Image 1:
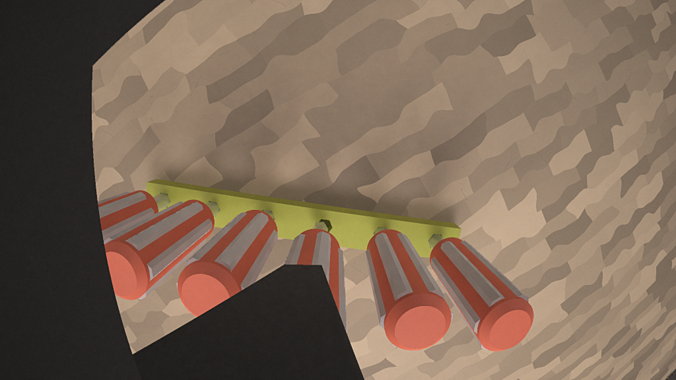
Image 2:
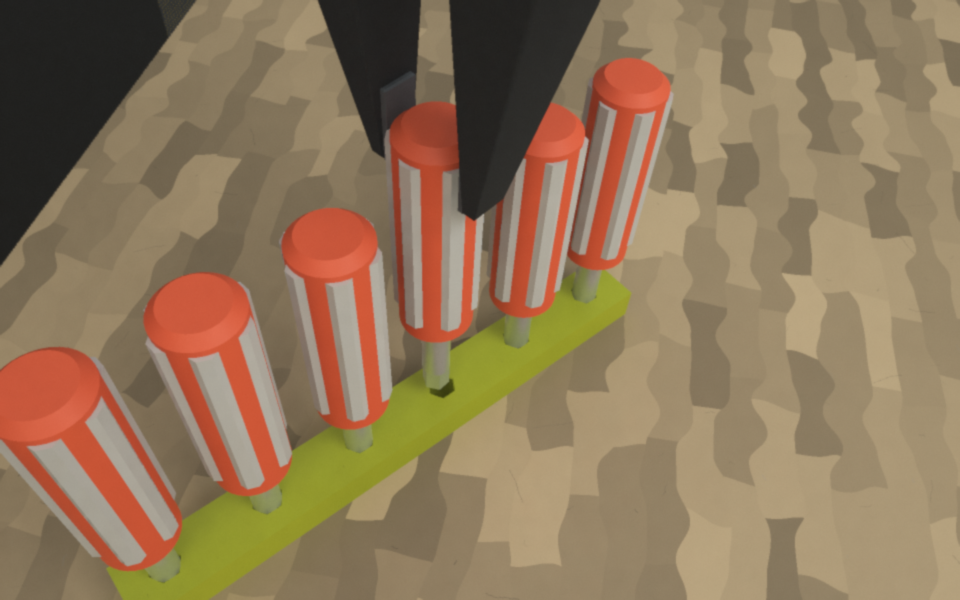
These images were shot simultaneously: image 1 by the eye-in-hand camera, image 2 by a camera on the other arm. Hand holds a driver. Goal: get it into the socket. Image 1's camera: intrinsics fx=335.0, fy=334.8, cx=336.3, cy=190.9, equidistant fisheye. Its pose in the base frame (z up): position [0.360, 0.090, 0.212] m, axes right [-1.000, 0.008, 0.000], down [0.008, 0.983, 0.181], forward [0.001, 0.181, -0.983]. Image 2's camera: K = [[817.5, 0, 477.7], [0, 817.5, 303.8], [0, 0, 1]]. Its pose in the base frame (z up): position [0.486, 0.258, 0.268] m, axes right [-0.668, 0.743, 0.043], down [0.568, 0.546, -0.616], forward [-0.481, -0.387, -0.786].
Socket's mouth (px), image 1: [324, 226]
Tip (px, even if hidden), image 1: [319, 228]
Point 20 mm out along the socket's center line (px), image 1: [322, 236]
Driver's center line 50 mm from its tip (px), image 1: [314, 259]
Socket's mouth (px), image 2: [441, 385]
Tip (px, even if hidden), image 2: [435, 379]
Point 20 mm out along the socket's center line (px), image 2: [441, 354]
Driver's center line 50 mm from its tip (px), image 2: [436, 292]
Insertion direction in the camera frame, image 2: [-0.04, 0.62, 0.79]
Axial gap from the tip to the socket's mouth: 6 mm
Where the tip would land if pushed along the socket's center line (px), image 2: [435, 388]
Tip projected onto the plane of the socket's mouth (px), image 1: [320, 225]
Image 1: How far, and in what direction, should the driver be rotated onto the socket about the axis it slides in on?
8 degrees clockwise
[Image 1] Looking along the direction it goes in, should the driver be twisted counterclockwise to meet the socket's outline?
No.
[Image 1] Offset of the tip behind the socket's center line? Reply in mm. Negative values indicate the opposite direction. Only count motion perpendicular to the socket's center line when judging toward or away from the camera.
0
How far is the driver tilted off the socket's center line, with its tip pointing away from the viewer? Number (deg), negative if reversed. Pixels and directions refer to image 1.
0
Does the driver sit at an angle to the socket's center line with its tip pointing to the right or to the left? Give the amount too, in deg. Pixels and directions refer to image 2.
0°
